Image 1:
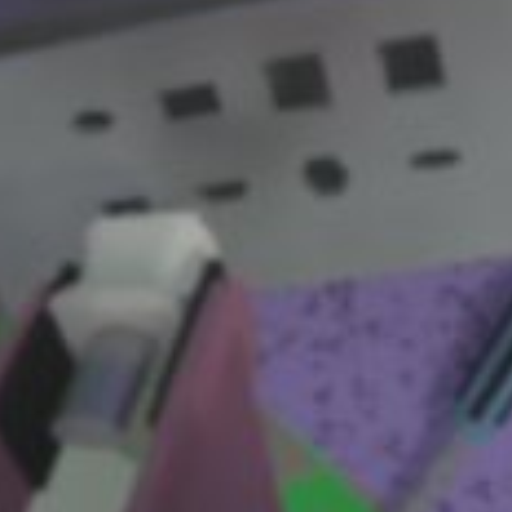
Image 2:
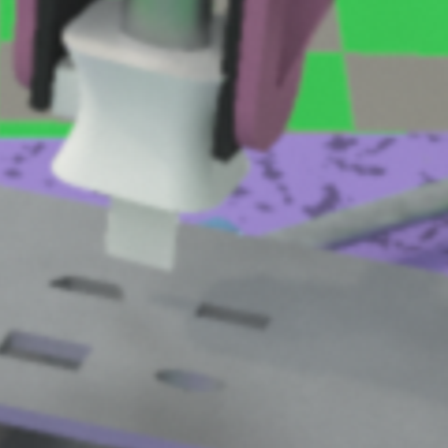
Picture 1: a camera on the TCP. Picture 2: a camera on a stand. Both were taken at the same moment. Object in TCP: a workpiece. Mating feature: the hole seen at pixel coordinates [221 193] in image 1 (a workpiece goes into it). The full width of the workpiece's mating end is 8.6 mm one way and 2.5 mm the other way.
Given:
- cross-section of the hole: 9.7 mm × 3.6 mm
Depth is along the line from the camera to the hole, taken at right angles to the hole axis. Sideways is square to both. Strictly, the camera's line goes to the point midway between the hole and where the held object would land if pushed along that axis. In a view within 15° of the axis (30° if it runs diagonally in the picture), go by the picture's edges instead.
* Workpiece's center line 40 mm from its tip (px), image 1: (100, 400)
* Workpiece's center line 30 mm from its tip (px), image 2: (165, 27)
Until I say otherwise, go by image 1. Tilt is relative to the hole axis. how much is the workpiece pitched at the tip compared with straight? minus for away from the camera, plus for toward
+2°
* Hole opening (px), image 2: (89, 286)
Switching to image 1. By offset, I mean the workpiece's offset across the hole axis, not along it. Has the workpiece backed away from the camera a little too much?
Yes
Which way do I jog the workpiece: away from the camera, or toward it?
toward
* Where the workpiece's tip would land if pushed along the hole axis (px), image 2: (140, 295)
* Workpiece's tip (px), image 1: (179, 218)
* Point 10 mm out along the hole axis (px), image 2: (93, 212)
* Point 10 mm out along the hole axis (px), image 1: (207, 229)
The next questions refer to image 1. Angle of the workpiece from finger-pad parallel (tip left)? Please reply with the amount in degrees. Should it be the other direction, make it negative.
0
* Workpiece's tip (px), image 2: (142, 258)
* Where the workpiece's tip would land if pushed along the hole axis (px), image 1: (187, 200)
